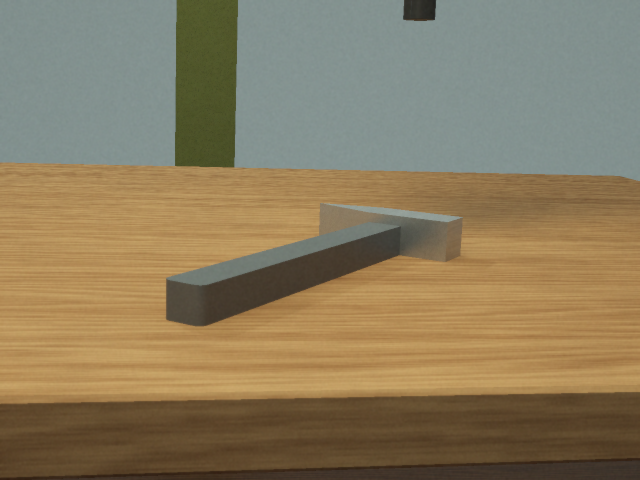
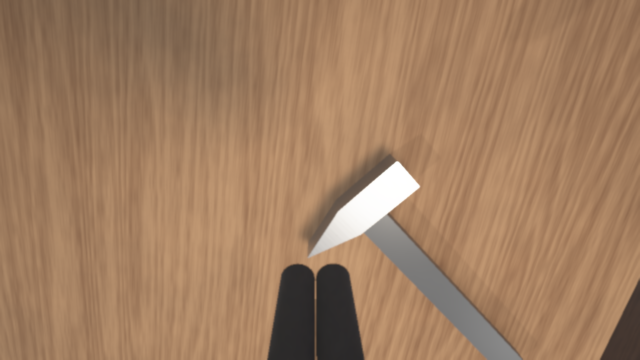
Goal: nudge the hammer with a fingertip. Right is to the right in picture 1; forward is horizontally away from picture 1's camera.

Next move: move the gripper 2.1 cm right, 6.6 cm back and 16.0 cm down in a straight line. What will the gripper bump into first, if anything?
The hammer
